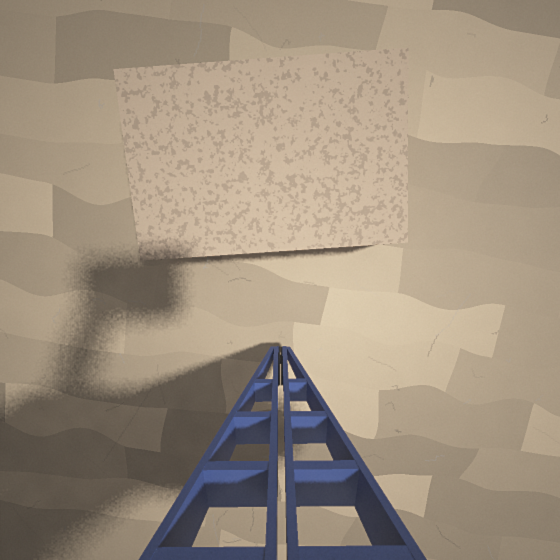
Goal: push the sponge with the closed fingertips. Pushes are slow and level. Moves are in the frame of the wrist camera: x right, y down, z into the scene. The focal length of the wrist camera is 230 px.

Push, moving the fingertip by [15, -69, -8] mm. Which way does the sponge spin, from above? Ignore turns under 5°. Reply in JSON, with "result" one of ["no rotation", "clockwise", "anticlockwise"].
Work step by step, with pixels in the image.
The push goes from [280, 350] to [314, 199].
In the image, it goes mostly up.
The center of mass is at [269, 173].
The push's line passes right of the center of mass.
Pushing up, right of the center of mass, turns it counterclockwise.
Answer: {"result": "anticlockwise"}

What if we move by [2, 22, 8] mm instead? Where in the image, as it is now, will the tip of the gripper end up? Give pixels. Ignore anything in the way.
[284, 390]
